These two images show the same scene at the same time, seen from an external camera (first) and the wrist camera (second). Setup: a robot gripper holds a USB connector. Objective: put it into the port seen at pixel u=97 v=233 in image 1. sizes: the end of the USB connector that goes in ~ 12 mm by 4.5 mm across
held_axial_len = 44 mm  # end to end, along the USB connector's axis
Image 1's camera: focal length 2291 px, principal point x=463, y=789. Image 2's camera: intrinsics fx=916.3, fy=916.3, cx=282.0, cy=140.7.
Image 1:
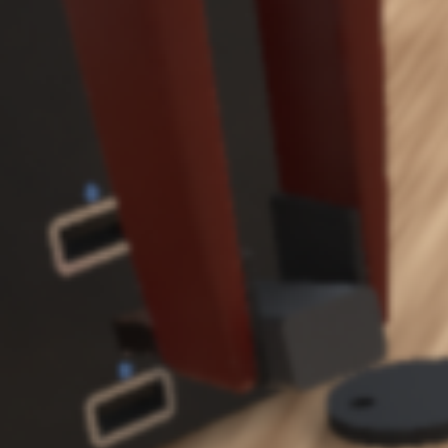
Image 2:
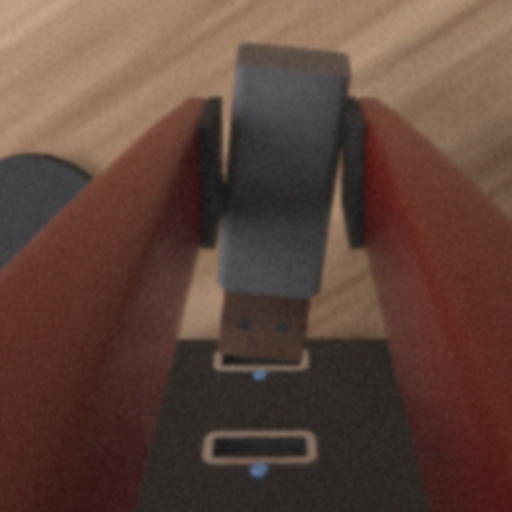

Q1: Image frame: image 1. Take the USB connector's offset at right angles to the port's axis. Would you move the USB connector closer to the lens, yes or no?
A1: Yes
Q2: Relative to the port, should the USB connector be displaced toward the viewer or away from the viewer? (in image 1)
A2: Toward the viewer
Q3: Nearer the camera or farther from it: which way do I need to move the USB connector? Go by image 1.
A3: Nearer the camera.
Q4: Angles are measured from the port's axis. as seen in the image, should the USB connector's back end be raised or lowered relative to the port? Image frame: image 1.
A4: it should be lowered.
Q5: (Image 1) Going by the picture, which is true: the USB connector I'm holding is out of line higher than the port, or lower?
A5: lower
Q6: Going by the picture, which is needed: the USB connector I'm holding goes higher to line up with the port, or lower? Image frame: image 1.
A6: higher
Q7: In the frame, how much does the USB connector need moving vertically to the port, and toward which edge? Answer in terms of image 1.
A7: 9.4 mm, toward the top edge
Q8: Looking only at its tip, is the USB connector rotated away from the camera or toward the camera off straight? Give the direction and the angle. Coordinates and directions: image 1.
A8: Away from the camera, 10.0°
